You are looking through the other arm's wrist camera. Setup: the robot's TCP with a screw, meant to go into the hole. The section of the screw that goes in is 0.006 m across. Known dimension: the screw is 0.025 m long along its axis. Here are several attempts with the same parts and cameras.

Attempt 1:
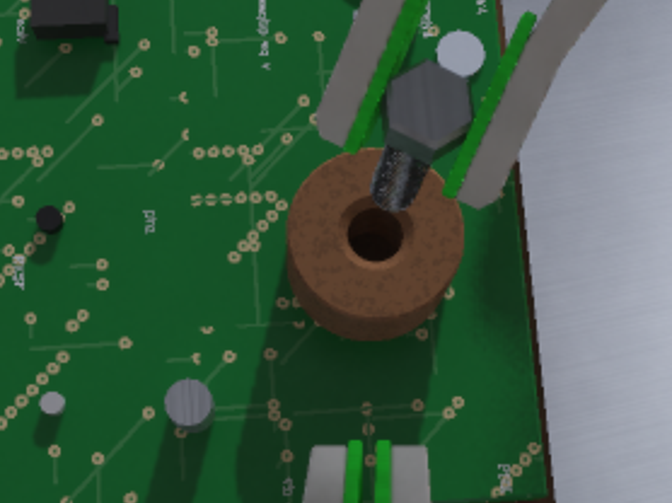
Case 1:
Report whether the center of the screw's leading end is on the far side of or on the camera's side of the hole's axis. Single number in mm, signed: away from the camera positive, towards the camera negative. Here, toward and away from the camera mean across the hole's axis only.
+3
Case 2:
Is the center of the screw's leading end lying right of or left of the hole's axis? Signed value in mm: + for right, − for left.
+1

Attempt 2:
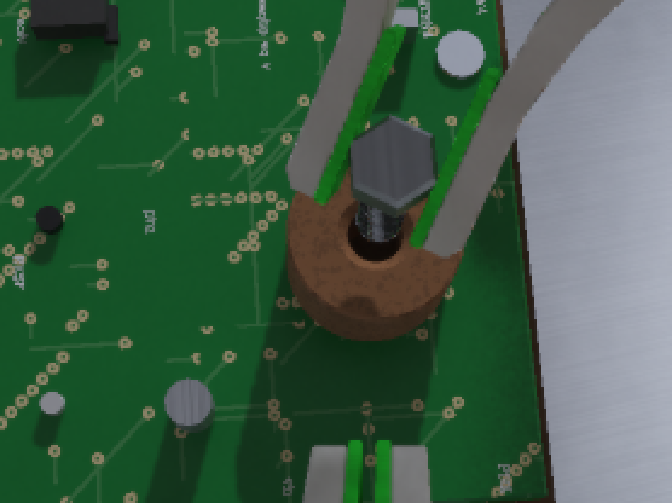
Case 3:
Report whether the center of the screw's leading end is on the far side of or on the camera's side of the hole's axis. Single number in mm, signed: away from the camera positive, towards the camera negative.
0
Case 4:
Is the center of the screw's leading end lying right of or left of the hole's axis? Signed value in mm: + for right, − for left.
0

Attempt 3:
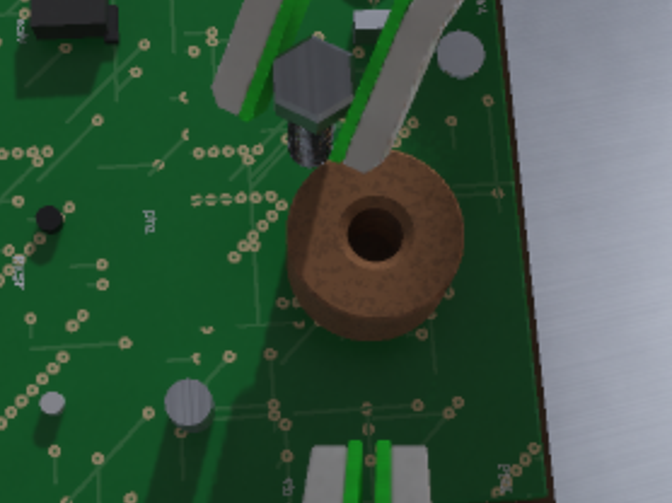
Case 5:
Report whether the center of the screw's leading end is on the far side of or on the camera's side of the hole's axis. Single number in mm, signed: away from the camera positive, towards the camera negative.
+10
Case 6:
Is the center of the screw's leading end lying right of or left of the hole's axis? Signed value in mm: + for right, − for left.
-10

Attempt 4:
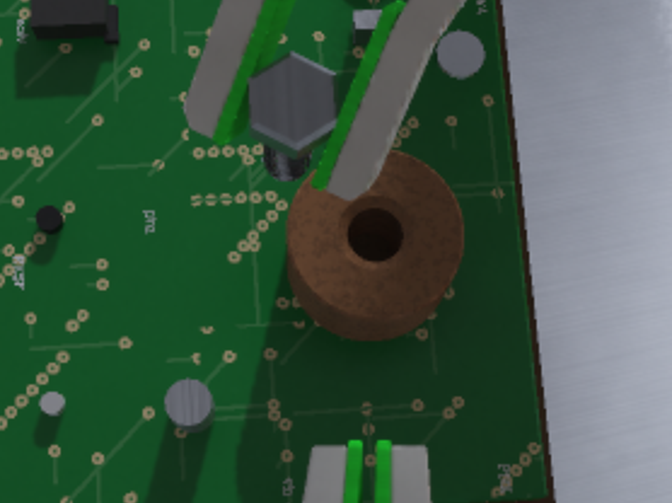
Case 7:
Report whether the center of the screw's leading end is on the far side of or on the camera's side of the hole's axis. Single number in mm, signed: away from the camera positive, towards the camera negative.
+4
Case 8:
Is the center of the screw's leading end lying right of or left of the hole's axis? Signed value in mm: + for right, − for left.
-12

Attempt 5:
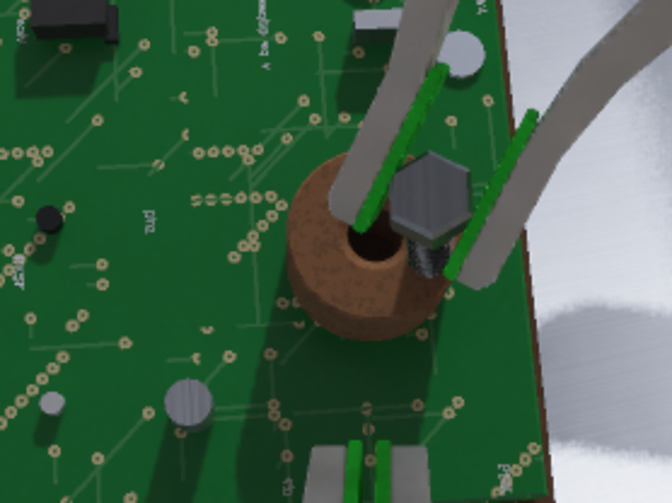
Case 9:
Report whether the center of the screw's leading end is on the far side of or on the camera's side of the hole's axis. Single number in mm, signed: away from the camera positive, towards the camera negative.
-1
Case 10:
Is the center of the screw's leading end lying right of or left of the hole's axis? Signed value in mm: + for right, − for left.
+8

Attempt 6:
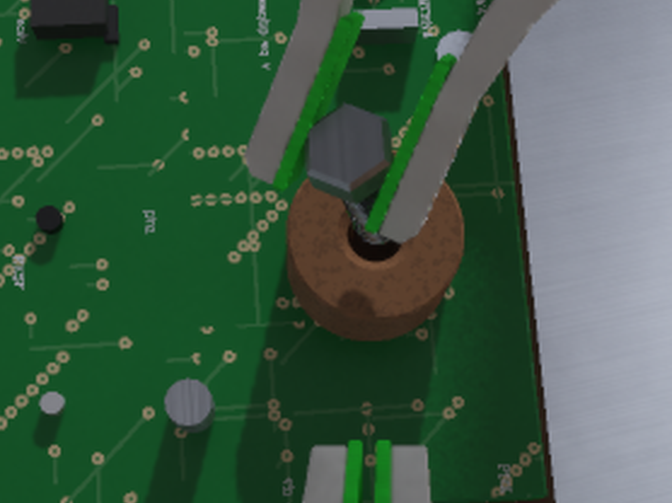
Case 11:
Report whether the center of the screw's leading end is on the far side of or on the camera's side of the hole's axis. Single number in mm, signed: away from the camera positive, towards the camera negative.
0
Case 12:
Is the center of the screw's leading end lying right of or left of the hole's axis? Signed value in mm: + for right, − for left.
0

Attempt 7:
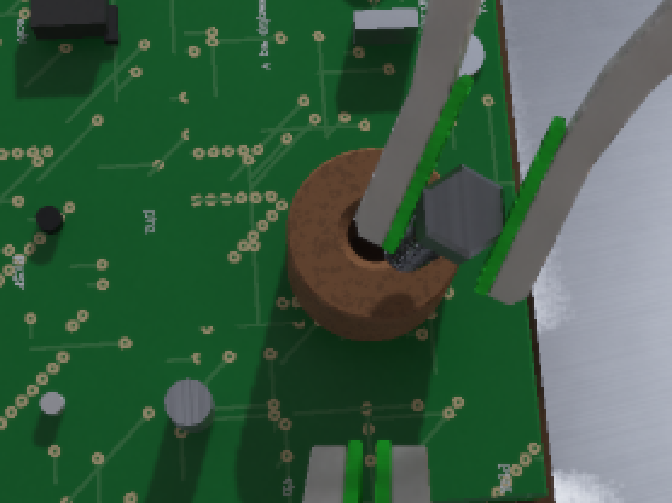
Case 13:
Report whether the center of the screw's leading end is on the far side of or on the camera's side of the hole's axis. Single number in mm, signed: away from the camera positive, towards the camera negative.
-2
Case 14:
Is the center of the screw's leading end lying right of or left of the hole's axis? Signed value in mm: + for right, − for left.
+4

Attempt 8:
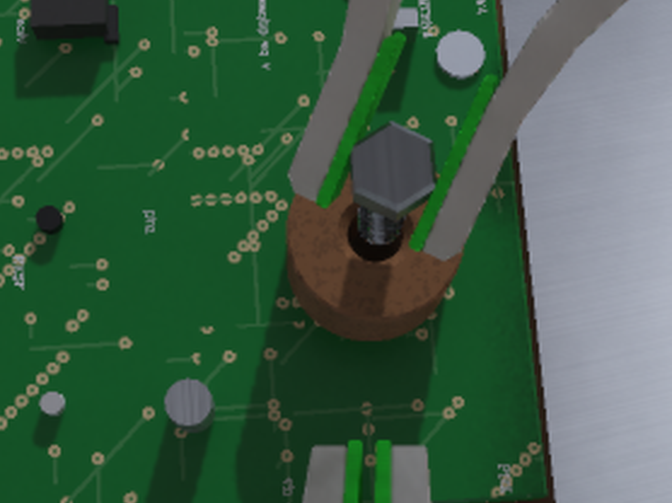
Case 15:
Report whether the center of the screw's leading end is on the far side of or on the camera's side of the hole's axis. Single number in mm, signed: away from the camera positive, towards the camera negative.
+1
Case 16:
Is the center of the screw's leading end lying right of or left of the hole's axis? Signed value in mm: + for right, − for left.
0
